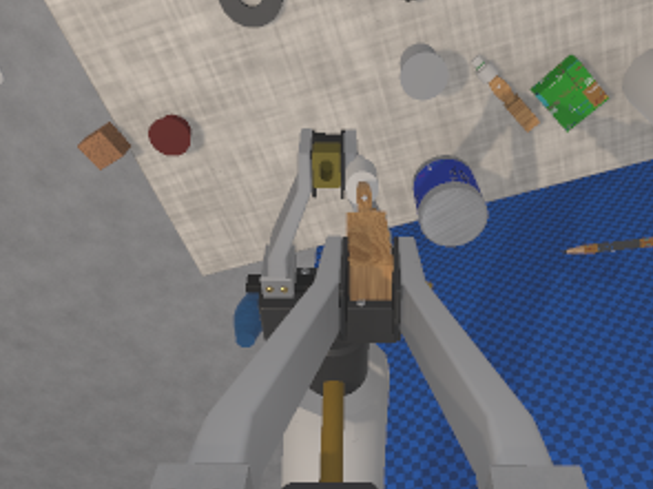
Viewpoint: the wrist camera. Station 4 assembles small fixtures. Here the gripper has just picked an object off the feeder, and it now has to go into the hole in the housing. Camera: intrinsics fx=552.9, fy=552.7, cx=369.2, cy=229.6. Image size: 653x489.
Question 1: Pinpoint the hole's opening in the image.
x=326, y=170

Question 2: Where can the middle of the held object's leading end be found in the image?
x=359, y=164

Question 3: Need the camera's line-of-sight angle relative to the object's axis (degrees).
26.7

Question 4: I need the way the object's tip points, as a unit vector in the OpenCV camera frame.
[-0.06, -0.55, 0.83]

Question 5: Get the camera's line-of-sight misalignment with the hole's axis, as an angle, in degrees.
25.6

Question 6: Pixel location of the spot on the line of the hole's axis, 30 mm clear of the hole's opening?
x=323, y=204

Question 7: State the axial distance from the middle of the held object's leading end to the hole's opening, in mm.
0.3

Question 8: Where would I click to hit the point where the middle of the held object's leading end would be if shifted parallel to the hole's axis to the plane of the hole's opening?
x=359, y=163

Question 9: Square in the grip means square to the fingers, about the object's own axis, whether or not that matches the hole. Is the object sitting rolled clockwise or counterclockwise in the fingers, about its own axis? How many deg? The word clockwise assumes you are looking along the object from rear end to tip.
Can't tell exactly from this view: somewhere between 20.0° clockwise and 8.0° counterclockwise. A closer look or another angle would help.

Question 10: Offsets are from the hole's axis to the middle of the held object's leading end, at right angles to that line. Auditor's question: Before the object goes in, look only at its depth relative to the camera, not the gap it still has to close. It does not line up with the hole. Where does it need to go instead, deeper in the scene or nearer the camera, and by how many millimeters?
Deeper in the scene, 3.9 mm

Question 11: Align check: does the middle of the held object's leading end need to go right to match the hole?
No

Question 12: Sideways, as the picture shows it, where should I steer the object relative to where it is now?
Further left

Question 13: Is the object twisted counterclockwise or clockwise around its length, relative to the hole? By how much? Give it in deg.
Hard to tell from this view: probably between 7.0° clockwise and 20.0° counterclockwise. A closer look or another angle would help.

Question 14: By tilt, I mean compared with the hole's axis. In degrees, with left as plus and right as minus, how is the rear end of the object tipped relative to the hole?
-1.8°

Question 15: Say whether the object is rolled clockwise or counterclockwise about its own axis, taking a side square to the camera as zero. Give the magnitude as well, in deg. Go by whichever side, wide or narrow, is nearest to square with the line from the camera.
Can't tell exactly from this view: somewhere between 28.0° clockwise and 0.0°. I'd look again from closer, or from another side.

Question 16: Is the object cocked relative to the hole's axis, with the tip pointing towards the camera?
Yes

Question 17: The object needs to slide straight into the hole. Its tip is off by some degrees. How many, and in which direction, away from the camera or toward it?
1.7 degrees, toward the camera.

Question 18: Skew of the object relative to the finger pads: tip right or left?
Left
